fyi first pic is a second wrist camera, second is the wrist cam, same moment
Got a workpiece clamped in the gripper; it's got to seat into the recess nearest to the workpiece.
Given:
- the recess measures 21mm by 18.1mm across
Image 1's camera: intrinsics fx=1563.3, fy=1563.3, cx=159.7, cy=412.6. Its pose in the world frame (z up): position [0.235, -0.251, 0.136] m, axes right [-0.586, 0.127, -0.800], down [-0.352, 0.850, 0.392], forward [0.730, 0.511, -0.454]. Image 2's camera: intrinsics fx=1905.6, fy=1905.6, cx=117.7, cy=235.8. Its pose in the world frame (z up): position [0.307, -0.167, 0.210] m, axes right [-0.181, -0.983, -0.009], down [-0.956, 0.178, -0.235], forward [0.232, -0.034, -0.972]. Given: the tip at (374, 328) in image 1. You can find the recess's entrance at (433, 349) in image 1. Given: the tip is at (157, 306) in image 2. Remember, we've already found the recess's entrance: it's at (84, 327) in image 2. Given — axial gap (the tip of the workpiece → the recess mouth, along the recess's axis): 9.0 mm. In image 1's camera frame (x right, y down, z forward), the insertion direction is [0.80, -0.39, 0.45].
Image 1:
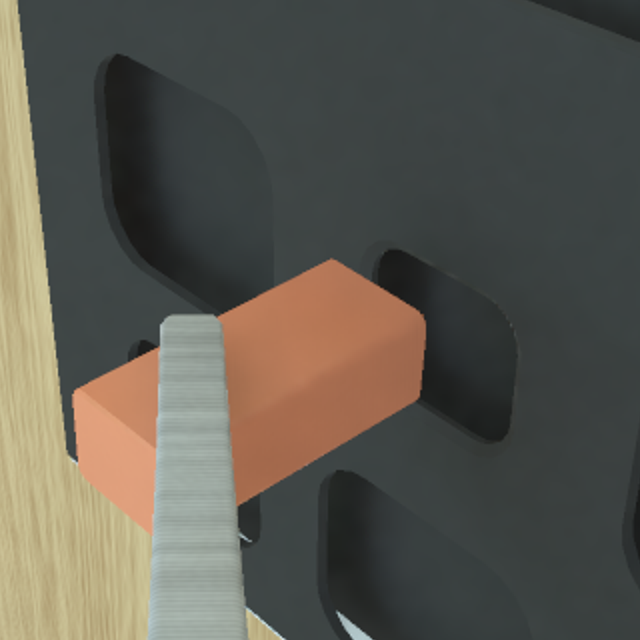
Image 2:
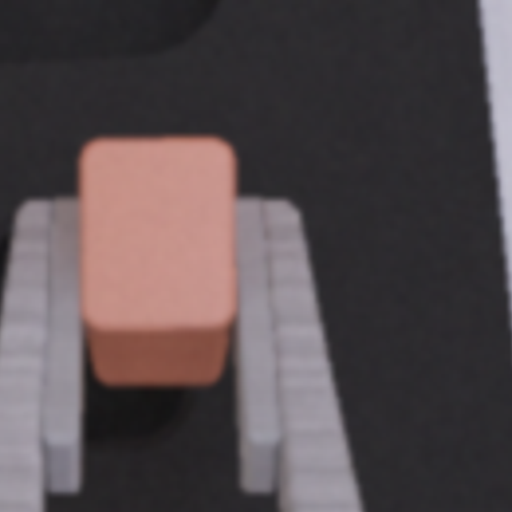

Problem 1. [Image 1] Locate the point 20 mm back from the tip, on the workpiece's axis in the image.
(222, 412)

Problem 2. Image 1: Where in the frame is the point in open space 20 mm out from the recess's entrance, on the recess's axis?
(289, 424)

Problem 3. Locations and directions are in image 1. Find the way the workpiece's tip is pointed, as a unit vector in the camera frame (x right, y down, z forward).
[0.78, -0.42, 0.47]

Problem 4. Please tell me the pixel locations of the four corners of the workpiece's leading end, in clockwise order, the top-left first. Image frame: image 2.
(95, 228), (219, 228), (221, 384), (95, 385)

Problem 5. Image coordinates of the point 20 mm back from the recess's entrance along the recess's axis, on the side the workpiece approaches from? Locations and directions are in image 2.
(78, 281)

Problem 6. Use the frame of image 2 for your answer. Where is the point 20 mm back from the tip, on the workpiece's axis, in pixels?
(157, 264)

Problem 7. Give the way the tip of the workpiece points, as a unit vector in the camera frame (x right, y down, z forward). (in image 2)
[0.02, 0.20, 0.98]

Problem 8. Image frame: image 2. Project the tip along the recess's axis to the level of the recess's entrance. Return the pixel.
(156, 325)

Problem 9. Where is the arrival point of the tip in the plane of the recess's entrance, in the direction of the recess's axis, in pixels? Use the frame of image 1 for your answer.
(439, 296)

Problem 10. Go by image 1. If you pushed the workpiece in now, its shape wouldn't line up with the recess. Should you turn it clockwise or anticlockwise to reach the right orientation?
Turn it anticlockwise.

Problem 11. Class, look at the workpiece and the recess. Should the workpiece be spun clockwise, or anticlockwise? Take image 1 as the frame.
anticlockwise

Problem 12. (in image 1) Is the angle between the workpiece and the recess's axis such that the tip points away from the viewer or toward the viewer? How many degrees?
0.9 degrees away

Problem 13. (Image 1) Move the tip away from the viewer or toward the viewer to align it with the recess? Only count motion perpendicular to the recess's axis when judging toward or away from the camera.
Away

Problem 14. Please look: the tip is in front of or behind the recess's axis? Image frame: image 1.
In front

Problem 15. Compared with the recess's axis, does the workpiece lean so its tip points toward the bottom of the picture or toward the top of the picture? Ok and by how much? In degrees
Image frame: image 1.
1.9 degrees up

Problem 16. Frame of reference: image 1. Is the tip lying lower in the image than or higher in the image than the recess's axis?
Higher

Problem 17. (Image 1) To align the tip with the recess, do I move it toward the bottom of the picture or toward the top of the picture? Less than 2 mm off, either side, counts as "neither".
Down

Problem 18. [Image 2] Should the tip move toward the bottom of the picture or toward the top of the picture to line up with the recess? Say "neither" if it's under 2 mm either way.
neither
